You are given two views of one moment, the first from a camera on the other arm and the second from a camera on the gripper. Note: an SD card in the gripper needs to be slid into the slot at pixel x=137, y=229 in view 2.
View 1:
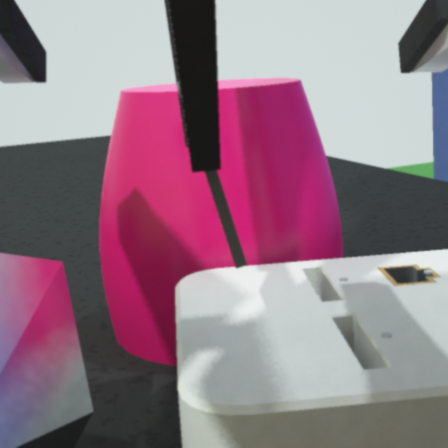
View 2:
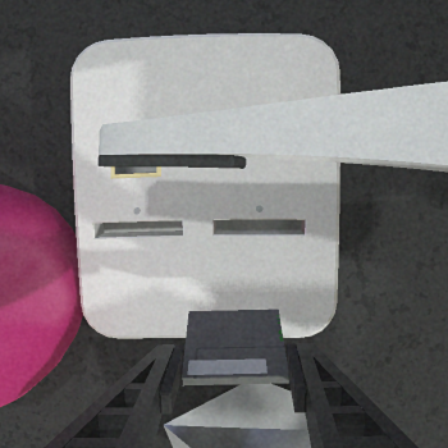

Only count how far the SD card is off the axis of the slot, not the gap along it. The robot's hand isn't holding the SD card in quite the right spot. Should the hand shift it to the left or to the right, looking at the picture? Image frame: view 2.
It should shift it to the left.
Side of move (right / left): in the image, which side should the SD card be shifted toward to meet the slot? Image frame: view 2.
Left
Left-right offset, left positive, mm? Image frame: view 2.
-28.3 mm
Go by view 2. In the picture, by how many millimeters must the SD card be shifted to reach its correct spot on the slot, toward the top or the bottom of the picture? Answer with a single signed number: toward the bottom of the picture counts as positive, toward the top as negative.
-20.8 mm
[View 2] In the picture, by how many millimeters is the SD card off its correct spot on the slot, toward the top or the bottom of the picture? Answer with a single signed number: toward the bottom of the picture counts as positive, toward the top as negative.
+20.8 mm
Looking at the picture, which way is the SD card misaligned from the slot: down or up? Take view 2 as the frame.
Down
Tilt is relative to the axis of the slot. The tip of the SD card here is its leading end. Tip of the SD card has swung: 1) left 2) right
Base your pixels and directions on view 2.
1
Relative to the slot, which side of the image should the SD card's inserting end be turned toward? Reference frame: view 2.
Right
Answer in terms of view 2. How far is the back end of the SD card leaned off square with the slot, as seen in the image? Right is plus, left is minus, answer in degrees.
2°
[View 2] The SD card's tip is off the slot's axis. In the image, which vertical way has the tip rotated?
Up
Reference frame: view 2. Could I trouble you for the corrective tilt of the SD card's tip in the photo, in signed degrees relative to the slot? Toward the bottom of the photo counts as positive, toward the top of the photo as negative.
+14°
